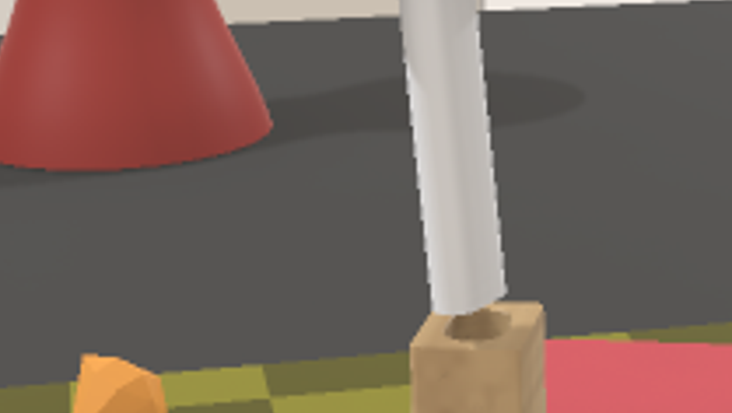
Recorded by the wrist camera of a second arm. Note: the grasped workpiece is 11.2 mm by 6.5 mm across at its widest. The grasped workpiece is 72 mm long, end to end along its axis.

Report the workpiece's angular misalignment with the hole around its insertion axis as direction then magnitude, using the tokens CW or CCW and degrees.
CW 25
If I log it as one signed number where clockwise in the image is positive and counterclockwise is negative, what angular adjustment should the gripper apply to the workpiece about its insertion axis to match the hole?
-25°
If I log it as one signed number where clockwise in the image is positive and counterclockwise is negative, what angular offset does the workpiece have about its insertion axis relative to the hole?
25°
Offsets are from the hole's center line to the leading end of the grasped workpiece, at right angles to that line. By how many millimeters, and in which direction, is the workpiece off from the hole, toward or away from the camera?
5.0 mm toward the camera
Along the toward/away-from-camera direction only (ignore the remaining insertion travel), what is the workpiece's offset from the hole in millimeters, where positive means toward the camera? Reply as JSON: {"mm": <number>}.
{"mm": 5.0}
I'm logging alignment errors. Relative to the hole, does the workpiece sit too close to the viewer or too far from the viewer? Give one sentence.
It sits too close to the viewer.
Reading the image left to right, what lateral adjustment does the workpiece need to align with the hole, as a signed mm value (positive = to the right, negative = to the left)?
+1.0 mm
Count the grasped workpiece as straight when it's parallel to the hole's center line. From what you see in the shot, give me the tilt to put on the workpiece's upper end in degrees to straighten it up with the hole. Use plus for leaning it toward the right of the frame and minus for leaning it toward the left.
4°
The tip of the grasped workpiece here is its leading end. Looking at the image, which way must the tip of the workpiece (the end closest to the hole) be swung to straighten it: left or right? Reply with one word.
left
